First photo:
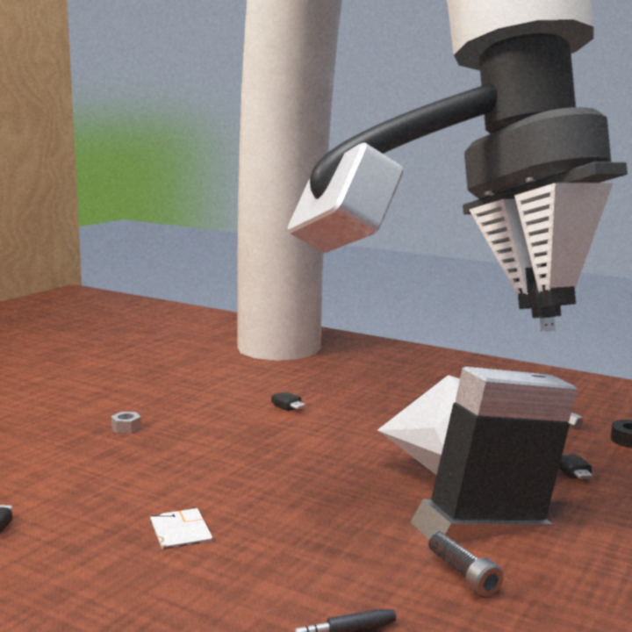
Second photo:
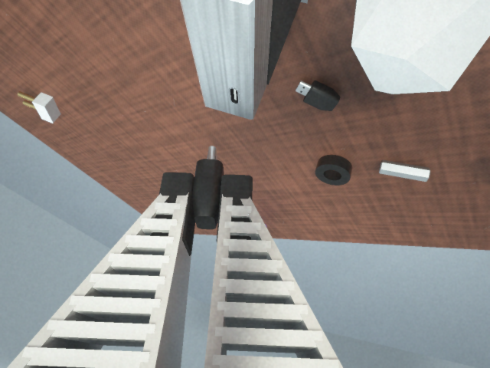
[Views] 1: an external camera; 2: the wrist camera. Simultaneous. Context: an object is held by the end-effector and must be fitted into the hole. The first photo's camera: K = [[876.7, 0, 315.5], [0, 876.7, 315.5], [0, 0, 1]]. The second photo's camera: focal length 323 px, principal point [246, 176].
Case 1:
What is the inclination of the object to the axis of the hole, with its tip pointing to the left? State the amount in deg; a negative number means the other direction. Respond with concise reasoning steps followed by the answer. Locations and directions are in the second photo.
Tip at [213, 152]
20 mm back along its center line: [207, 207]
If it were straight, that would be at [189, 207]
The difference has a component of 15.5 px to the right
At about 3.28 px/mm, that's 15.5 / 3.28 = 4.7 mm
Its tail end leans asin(4.7 / 20) = 14° that way, so its tip points to the left
So: 14

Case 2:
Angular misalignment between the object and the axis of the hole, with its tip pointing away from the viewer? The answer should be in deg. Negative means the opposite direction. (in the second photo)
14
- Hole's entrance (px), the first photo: [538, 376]
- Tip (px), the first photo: [548, 331]
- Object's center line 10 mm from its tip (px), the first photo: [546, 311]
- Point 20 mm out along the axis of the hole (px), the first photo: [547, 337]
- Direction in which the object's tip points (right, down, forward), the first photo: [0.08, 1.00, -0.03]
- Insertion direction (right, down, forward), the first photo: [-0.19, 0.97, 0.18]
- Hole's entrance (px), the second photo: [234, 96]
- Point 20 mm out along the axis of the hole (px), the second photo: [214, 143]
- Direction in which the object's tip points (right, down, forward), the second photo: [0.04, -0.86, 0.51]
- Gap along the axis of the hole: 23.2 mm
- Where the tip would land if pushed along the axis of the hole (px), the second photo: [236, 96]
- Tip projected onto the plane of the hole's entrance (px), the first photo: [537, 375]

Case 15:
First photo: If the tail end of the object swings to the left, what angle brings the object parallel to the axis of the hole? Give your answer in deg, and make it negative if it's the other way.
-18

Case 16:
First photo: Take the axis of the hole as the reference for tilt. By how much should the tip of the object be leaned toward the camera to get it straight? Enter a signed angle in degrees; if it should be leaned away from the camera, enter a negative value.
-7°

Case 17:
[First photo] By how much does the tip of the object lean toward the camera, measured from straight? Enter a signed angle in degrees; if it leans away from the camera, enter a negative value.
7°
